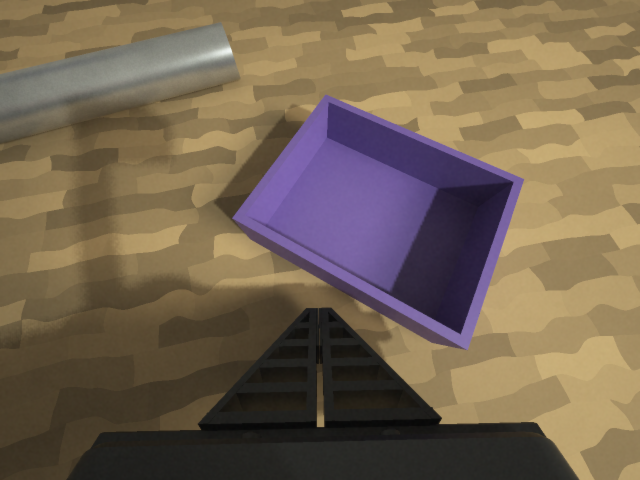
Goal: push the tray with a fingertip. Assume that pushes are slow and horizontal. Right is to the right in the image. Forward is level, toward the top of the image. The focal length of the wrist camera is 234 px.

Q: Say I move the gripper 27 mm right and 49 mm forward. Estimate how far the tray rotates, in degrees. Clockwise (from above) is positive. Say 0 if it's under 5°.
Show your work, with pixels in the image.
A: The push goes from (318, 317) to (372, 216).
In the image, it goes mostly up.
The center of mass is at (373, 215).
The push's line passes through the center of mass.
Pushing up, through the center of mass, slides it with almost no turn.
Answer: 0

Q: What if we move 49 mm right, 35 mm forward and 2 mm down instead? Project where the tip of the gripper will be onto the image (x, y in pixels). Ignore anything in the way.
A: (415, 243)

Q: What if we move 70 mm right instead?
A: (474, 317)
